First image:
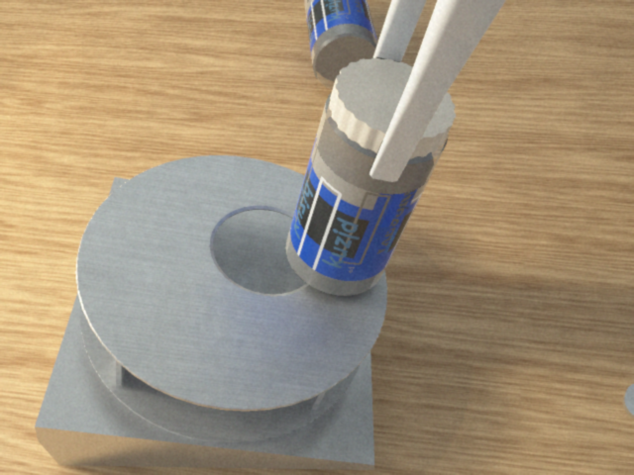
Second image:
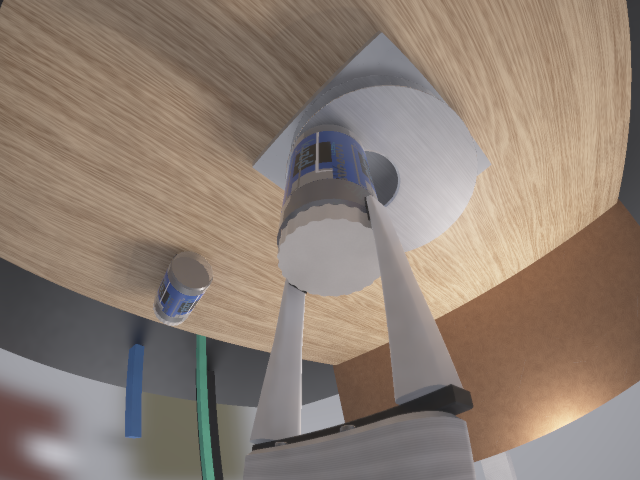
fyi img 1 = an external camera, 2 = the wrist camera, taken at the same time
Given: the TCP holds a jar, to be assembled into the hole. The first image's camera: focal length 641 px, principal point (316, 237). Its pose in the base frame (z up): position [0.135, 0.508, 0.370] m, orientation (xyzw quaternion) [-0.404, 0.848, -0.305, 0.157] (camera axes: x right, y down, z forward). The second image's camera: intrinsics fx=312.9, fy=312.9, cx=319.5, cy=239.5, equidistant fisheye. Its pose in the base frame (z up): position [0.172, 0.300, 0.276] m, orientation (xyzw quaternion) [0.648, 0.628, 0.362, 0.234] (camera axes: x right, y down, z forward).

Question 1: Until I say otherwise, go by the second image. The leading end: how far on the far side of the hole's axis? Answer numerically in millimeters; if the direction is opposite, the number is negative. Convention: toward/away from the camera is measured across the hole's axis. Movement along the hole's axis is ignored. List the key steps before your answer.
The second image: leading end at (328, 157), hole at (362, 184)
The first image: leading end at (335, 255), hole at (267, 248)
Let g be the gap along the axis, d the offset away from the second image's camera, and s the offset to the right in the second image
s ≈ -27.1 mm
In the second image it looks -27.9 mm out along the axis: 0.51 g + 0.85 d + 0.08 s = -27.9
In the first image it looks 41.0 mm across the axis (right is positive): -0.86 d - 0.51 s = 41.0
Solving: g = 2.2 mm, d = -31.6 mm
Answer: -31.6
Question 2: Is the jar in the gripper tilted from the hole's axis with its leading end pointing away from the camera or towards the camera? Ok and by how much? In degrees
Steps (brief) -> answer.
Leading end at (328, 157)
50 mm back along its center line: (329, 188)
If it were straight, that would be at (328, 187)
The difference has a component of 1.2 px away from the camera
At about 1.21 px/mm, that's 1.2 / 1.21 = 1.0 mm
Its rear end leans asin(1.0 / 50) = 1° that way, so its leading end points towards the camera
Answer: towards, 1°
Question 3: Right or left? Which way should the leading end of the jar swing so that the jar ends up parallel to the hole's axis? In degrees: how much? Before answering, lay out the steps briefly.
Leading end at (328, 157)
50 mm back along its center line: (329, 188)
If it were straight, that would be at (328, 187)
The difference has a component of 0.5 px right
At about 1.41 px/mm, that's 0.5 / 1.41 = 0.4 mm
Its rear end leans asin(0.4 / 50) = 0° that way
Answer: 0°
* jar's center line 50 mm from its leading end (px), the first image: (356, 200)
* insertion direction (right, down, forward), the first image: [-0.23, 0.62, 0.75]
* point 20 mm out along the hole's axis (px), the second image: (365, 196)
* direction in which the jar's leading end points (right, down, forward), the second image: [0.00, -0.66, 0.75]
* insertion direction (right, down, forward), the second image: [0.01, -0.65, 0.76]
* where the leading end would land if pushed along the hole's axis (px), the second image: (328, 156)
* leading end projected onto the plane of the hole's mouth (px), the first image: (334, 257)
